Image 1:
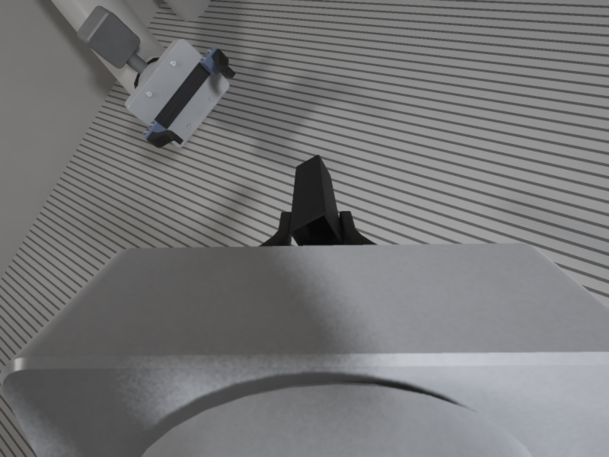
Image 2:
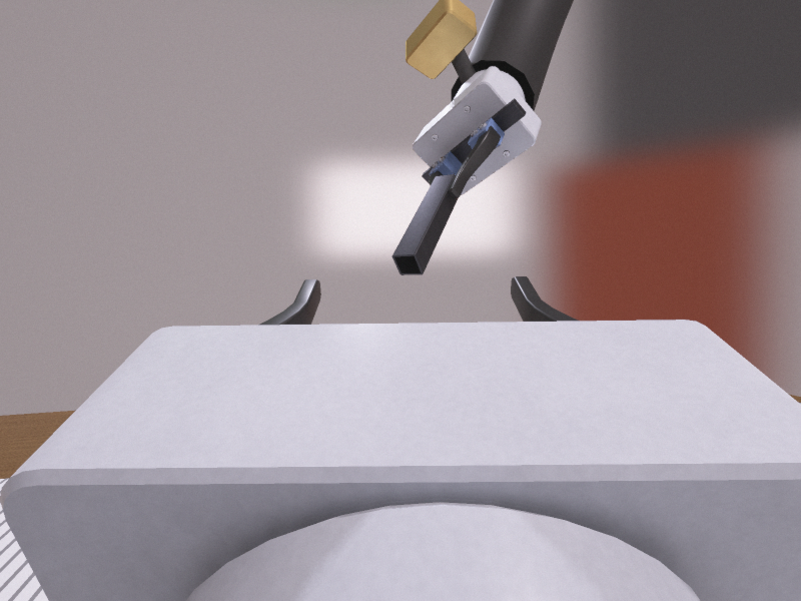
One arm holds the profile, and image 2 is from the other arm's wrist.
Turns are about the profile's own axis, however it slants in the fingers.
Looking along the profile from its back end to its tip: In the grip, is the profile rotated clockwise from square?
No
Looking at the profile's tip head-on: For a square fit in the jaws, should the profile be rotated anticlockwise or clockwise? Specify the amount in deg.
Anticlockwise, 29 deg
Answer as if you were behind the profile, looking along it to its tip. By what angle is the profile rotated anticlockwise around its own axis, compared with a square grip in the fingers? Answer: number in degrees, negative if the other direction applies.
+29
